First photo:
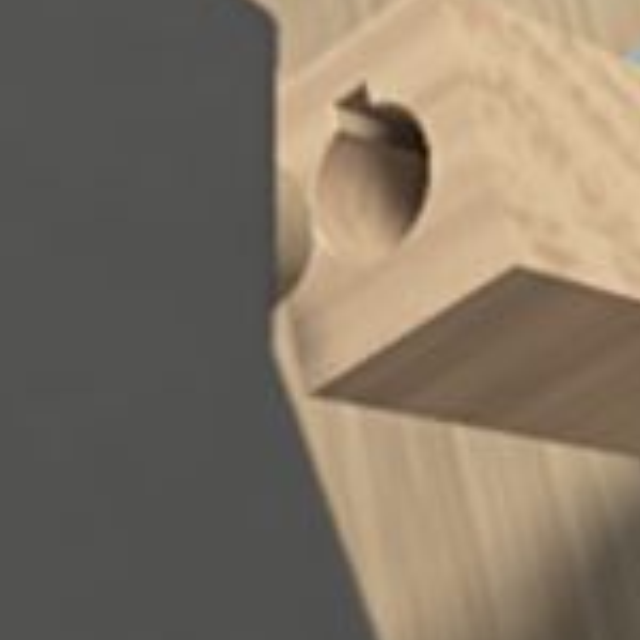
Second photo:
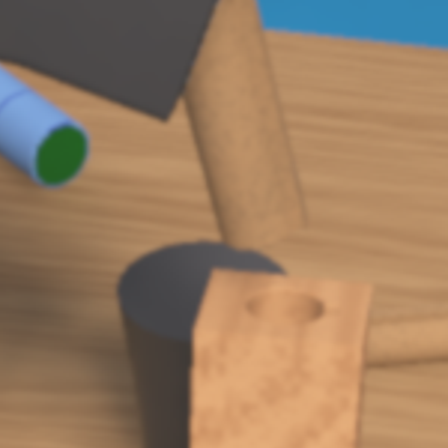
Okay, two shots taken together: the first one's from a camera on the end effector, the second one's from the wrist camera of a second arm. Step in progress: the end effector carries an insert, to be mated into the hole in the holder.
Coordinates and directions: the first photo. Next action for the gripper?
Tilt the insert's rear end 2 degrees toward the top of the picture and 18 degrees further from the camera, pivoting on its tip. Turn it 2 degrees anticlockwise, as seen from its rear end. Move the insert 5.0 mm toward the top of the picture. Then slide it straight in.
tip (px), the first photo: (244,236)
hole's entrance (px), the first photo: (369,181)
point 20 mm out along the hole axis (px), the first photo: (112,101)
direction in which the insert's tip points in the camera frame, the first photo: [0.40, 0.23, 0.88]
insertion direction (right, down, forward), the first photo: [0.65, 0.31, 0.70]
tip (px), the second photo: (258,228)
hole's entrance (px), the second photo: (285,306)
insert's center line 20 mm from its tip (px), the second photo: (221,87)
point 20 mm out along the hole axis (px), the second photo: (294,152)
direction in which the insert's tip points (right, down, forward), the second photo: [0.20, 0.71, 0.68]
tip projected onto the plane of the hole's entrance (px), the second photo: (254,292)
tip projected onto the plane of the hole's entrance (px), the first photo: (350,264)

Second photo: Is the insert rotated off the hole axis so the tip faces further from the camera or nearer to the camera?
further

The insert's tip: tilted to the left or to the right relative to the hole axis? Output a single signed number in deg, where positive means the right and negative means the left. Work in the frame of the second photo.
14
